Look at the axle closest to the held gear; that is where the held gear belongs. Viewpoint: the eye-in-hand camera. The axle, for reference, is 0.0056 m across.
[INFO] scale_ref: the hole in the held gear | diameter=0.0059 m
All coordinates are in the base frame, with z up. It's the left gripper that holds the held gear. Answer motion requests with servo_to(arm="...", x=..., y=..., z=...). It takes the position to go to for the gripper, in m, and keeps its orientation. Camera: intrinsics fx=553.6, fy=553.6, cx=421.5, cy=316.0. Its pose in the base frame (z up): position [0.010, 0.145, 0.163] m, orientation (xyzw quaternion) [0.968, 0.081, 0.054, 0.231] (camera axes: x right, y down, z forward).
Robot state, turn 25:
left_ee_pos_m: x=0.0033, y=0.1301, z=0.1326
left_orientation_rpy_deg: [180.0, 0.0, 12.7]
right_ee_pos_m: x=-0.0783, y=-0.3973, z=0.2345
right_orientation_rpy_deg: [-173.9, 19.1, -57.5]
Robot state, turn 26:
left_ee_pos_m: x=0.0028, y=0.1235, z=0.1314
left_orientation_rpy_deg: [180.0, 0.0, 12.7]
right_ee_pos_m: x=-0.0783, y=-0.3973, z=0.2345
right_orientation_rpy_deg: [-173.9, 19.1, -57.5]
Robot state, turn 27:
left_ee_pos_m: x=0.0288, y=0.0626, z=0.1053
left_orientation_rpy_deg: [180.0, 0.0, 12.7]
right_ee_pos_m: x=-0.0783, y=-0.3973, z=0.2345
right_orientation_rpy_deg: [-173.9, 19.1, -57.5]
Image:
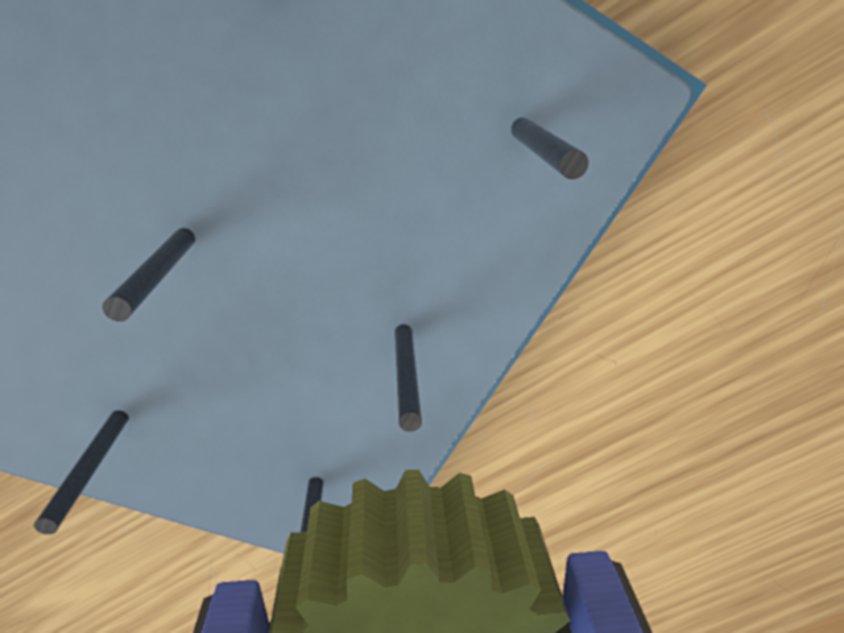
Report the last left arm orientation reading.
[180.0, 0.0, 12.7]
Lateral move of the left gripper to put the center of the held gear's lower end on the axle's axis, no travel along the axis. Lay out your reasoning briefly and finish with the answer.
Now at x=0.0288, y=0.0626, z=0.1053
Move by x=0.0000, y=0.0047, z=0.0000
x: 0.0288 + 0.0000 = 0.0288
y: 0.0626 + 0.0047 = 0.0673
z: 0.1053 + 0.0000 = 0.1053
Answer: servo_to(arm="left", x=0.0288, y=0.0673, z=0.1053)
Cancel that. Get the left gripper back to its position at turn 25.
servo_to(arm="left", x=0.0033, y=0.1301, z=0.1326)
